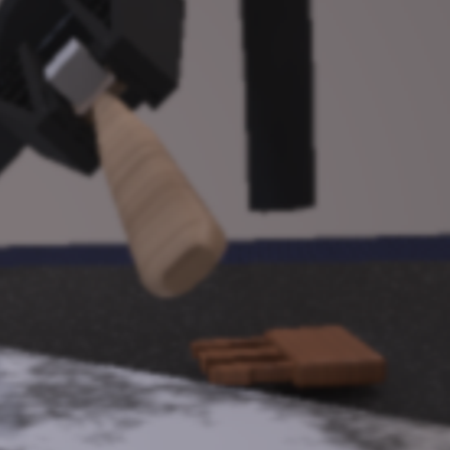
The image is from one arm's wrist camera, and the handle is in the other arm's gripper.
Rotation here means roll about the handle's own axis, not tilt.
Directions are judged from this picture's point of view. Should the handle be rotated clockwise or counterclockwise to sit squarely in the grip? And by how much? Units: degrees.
0°
